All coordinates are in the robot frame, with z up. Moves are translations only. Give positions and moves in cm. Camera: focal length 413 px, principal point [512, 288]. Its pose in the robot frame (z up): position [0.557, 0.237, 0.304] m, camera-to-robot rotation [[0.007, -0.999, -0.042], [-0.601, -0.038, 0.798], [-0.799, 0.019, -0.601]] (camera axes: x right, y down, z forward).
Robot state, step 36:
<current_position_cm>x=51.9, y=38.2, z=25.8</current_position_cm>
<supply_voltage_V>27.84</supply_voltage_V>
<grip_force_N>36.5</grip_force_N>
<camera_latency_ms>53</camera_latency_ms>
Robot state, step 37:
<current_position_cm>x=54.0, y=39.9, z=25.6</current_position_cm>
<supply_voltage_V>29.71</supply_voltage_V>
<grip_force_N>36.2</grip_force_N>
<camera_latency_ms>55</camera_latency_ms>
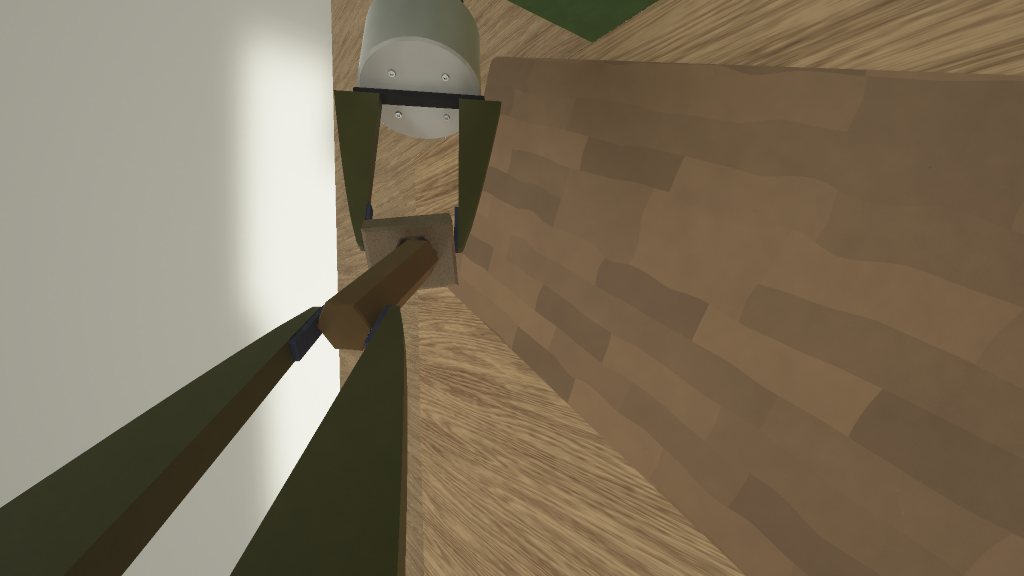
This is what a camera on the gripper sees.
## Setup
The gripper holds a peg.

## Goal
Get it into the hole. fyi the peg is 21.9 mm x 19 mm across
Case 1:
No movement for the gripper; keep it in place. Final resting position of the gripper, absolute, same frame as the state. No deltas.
x=54.0, y=39.9, z=25.6

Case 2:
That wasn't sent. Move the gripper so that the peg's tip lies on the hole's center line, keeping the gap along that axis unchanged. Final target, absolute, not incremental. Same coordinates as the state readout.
x=54.0, y=40.0, z=25.8

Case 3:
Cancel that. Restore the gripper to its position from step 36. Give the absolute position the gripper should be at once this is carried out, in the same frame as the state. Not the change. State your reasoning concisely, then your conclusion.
Now at x=54.0, y=39.9, z=25.6
Move by x=-2.1, y=-1.7, z=0.2
x: 54.0 - 2.1 = 51.9
y: 39.9 - 1.7 = 38.2
z: 25.6 + 0.2 = 25.8
Final answer: x=51.9, y=38.2, z=25.8
